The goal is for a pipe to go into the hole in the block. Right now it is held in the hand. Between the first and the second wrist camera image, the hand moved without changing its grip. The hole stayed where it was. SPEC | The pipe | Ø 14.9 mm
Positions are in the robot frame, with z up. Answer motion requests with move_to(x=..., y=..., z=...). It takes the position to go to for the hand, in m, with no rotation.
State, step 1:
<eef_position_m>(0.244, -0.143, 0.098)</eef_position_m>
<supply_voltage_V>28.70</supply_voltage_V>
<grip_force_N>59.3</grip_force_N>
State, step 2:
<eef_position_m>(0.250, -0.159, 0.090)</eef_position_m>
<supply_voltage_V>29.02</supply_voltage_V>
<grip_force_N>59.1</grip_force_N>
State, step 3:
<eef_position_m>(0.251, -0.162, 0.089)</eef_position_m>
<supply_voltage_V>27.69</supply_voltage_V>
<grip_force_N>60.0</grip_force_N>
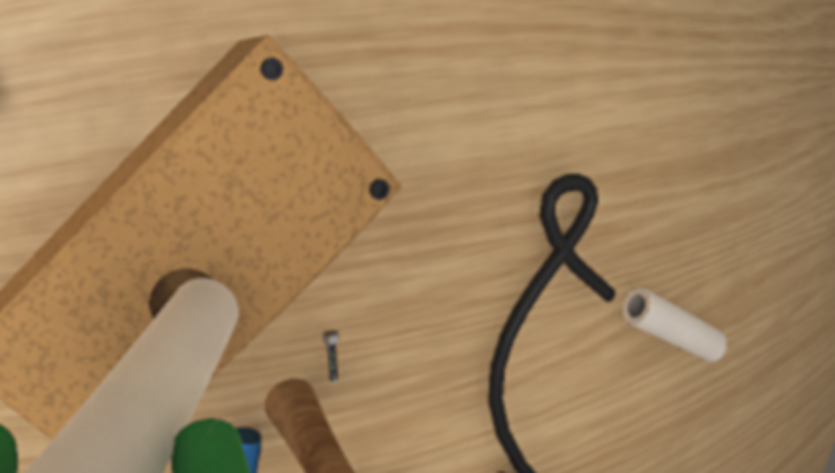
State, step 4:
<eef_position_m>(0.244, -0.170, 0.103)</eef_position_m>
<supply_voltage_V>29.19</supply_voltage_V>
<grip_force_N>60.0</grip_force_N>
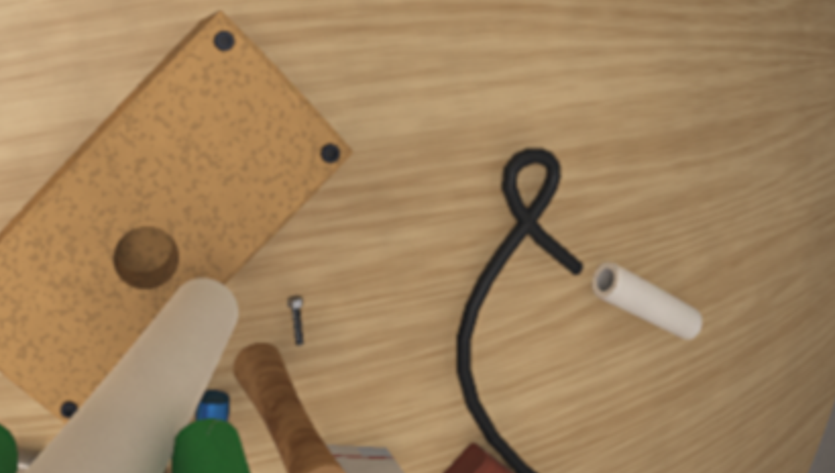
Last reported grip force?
60.0 N
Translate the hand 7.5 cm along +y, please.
move_to(x=0.244, y=-0.095, z=0.103)
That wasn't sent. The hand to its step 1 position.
move_to(x=0.244, y=-0.143, z=0.098)
